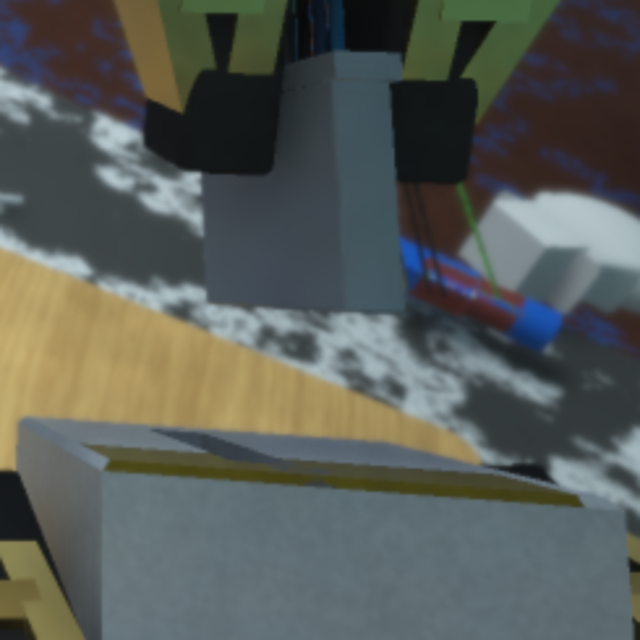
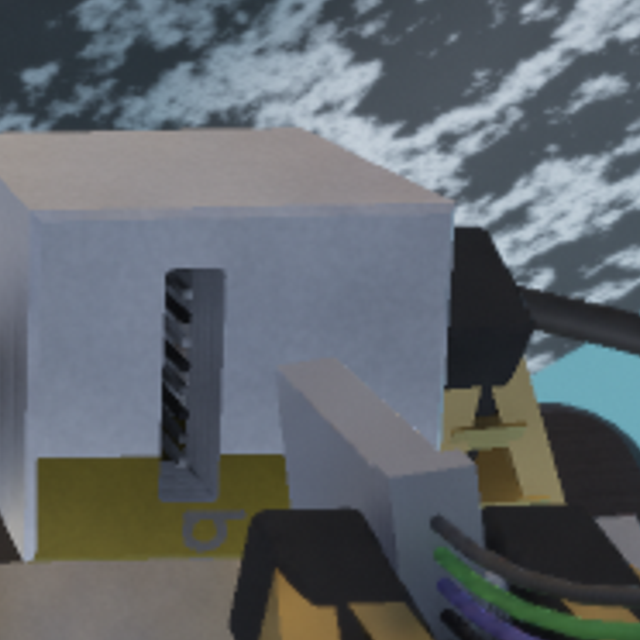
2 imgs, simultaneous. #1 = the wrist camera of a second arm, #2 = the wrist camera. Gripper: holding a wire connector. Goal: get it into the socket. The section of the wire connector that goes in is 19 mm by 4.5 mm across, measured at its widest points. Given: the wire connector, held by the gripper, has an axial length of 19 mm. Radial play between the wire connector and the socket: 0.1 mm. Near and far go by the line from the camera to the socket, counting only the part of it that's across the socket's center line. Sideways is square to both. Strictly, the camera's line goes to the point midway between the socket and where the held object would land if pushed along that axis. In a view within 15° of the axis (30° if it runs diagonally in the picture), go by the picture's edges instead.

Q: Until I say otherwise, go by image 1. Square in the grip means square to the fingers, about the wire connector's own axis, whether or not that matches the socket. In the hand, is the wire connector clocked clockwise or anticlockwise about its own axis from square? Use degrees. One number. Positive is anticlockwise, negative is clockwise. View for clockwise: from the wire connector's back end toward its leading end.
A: +9
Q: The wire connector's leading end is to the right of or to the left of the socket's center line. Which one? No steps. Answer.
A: right
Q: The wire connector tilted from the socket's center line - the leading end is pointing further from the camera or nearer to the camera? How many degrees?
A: 2° further
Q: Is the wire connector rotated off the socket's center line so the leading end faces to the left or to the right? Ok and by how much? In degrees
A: 1° right
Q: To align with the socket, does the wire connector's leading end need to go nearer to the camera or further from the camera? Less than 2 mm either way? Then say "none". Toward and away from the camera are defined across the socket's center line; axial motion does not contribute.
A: none
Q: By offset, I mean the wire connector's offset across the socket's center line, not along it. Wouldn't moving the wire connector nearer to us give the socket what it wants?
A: No
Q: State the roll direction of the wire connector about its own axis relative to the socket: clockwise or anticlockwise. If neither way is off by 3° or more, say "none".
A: anticlockwise
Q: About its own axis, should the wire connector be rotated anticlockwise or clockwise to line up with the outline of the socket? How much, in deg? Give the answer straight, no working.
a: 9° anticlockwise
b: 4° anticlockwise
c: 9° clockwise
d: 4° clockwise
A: c
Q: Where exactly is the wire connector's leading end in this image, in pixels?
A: [295, 309]
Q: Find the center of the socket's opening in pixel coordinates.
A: [215, 445]
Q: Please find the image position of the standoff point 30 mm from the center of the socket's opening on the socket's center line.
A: [209, 81]
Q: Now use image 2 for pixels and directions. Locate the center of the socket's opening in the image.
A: [192, 387]
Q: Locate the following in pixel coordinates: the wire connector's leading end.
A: [319, 484]
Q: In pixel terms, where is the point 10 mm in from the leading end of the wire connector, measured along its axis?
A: [382, 555]
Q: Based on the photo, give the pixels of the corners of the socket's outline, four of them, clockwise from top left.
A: [165, 269], [226, 268], [217, 501], [158, 502]
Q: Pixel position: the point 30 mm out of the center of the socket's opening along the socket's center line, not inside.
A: [374, 582]
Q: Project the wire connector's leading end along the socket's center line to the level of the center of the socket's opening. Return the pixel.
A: [256, 420]
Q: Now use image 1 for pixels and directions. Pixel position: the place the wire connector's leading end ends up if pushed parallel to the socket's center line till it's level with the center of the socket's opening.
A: [299, 455]
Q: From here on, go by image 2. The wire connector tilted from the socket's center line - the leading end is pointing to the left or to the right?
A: right
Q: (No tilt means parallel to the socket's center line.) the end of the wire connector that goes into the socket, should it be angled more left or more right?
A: left
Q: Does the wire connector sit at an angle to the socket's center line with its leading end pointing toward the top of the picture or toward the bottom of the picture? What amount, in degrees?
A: 1° up
